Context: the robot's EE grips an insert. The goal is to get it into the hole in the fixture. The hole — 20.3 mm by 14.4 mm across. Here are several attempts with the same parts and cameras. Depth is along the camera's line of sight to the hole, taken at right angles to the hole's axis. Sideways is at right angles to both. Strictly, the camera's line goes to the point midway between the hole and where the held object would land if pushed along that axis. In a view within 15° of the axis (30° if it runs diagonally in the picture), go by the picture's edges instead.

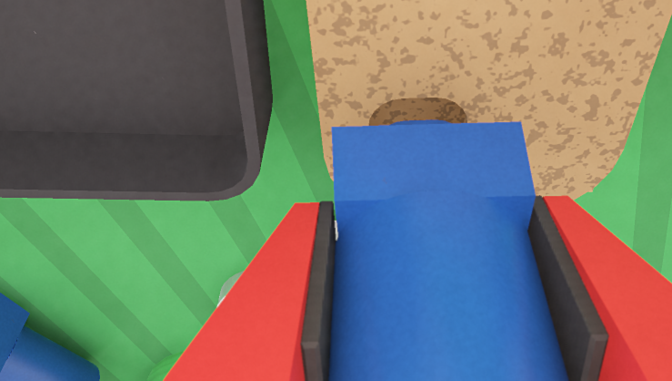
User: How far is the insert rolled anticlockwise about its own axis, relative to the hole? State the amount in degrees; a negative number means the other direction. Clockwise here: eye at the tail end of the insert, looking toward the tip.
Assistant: 0
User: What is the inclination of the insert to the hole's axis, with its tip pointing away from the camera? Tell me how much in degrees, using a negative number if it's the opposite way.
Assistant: 0
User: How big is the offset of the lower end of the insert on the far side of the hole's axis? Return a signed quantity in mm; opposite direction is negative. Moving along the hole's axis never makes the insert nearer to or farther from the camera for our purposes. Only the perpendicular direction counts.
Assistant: 0.0
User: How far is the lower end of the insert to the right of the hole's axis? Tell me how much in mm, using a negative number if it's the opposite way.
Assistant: 0.0
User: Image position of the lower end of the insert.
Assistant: (419, 142)
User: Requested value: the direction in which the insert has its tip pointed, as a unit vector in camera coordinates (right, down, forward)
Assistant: [-0.02, -0.67, 0.74]

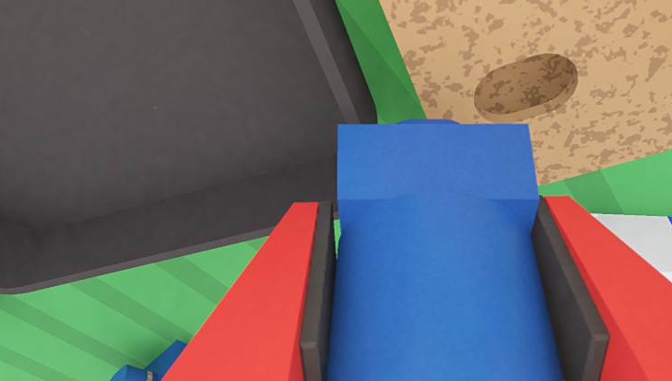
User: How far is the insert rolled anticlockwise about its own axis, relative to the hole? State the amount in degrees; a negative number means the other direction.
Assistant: -20
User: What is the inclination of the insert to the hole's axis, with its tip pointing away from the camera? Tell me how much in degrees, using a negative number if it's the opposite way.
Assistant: 0
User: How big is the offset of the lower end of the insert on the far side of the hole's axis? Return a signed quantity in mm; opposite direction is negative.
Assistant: 1.9
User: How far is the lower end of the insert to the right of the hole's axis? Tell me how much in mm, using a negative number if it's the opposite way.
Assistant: -20.9
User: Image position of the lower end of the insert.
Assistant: (426, 141)
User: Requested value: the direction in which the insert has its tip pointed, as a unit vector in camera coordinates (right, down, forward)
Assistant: [0.02, -0.68, 0.73]

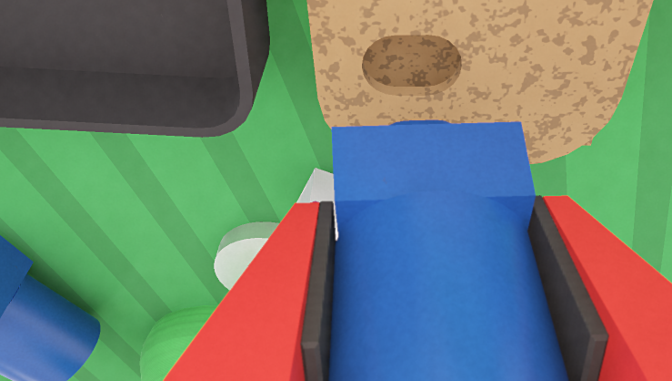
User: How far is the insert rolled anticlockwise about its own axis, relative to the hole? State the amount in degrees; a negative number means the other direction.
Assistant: 0
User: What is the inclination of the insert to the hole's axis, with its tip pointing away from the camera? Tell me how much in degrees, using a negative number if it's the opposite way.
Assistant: 0
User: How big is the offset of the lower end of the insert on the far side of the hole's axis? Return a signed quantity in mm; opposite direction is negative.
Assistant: 9.6
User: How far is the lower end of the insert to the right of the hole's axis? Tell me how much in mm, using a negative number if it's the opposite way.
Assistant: 1.1
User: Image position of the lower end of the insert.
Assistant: (419, 142)
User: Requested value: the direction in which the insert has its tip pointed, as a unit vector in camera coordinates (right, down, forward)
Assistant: [-0.02, -0.67, 0.74]

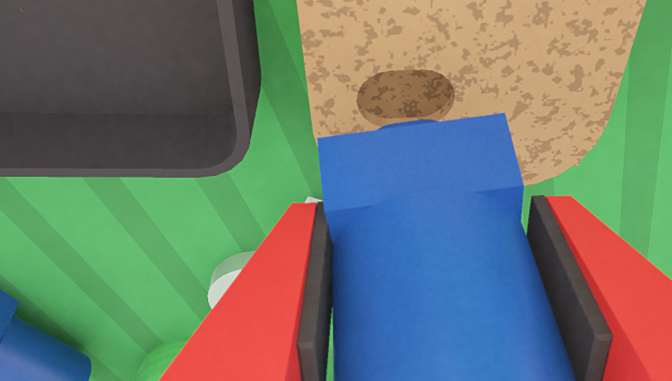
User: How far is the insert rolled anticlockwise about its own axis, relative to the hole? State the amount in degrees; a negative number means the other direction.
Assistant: 5
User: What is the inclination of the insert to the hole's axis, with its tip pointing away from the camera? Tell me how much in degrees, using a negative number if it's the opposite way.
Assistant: 0
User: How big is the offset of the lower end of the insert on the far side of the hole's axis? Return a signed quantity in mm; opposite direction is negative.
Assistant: 3.6
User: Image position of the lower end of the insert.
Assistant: (409, 143)
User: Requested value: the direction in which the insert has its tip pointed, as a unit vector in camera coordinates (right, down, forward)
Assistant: [-0.07, -0.66, 0.74]

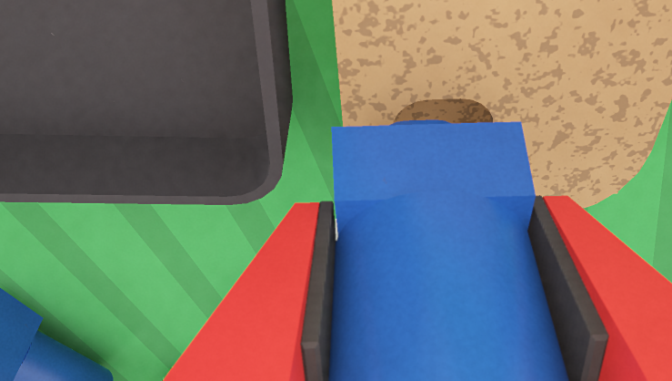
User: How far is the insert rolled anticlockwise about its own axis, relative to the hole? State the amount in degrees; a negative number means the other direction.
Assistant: 0
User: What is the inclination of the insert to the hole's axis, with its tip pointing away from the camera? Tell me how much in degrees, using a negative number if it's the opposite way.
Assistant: 0
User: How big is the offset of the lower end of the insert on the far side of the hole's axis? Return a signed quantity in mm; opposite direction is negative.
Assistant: 0.3
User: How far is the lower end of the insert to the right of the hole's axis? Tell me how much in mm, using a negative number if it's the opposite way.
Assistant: -4.9
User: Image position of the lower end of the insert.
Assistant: (419, 142)
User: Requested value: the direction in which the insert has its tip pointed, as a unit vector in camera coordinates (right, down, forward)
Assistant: [-0.02, -0.67, 0.74]

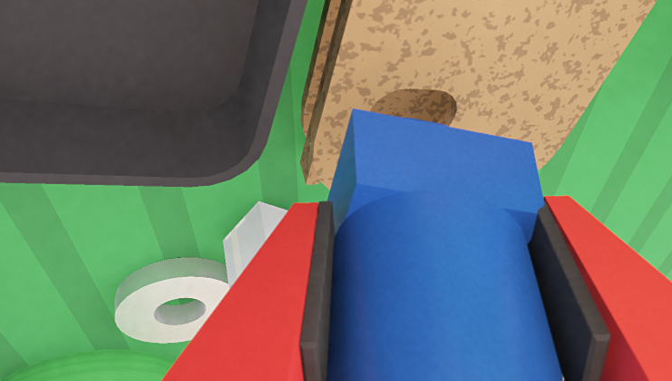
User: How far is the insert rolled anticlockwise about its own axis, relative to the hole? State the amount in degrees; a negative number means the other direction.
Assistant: 2
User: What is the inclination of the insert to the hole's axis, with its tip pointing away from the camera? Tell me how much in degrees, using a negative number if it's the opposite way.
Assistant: 10
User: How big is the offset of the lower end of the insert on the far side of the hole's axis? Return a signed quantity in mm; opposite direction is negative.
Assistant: -1.9
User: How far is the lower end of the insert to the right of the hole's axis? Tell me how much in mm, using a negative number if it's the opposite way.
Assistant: -1.3
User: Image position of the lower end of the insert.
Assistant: (418, 142)
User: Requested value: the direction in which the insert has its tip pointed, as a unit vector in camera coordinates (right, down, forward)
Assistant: [-0.02, -0.67, 0.74]

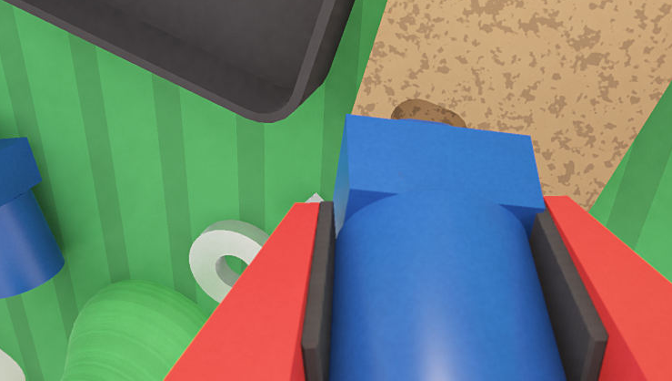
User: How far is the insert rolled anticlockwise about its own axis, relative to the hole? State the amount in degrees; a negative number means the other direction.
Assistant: 7
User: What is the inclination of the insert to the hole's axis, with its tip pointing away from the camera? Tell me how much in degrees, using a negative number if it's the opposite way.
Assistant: -10
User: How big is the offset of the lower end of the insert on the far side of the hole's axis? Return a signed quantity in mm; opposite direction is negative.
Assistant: -10.1
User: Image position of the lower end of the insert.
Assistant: (419, 142)
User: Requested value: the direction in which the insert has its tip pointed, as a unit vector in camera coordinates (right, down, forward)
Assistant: [-0.02, -0.67, 0.74]

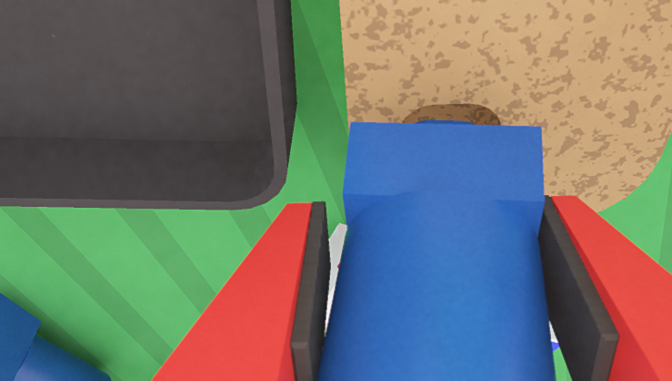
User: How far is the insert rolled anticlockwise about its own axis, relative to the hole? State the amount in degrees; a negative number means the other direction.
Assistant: 2
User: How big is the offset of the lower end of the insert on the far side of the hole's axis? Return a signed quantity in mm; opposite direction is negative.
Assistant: 1.2
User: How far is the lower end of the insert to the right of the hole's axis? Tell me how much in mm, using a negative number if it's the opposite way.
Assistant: -1.4
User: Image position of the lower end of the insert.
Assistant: (444, 142)
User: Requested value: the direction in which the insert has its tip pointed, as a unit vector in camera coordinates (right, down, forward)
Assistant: [0.11, -0.67, 0.74]
